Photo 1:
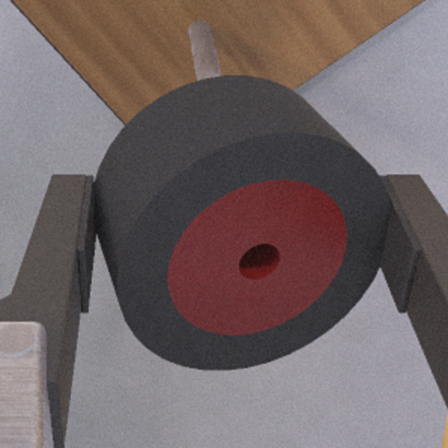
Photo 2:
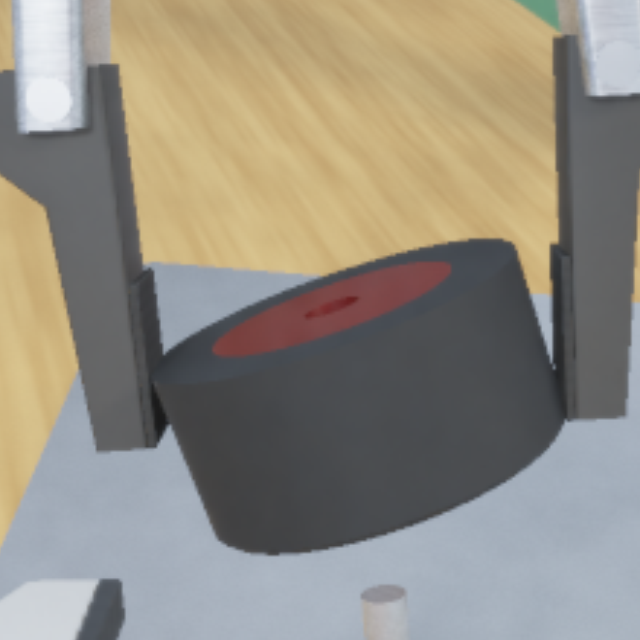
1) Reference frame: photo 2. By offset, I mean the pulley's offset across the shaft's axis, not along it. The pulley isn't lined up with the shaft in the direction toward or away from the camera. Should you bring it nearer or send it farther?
Nearer
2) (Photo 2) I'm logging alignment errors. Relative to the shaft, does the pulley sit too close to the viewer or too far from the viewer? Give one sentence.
It sits too far from the viewer.
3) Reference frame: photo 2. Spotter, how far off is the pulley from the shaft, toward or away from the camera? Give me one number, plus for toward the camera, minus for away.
-5.7 mm
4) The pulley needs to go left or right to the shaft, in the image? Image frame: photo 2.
Left
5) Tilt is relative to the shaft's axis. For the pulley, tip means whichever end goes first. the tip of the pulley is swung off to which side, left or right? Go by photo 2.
right
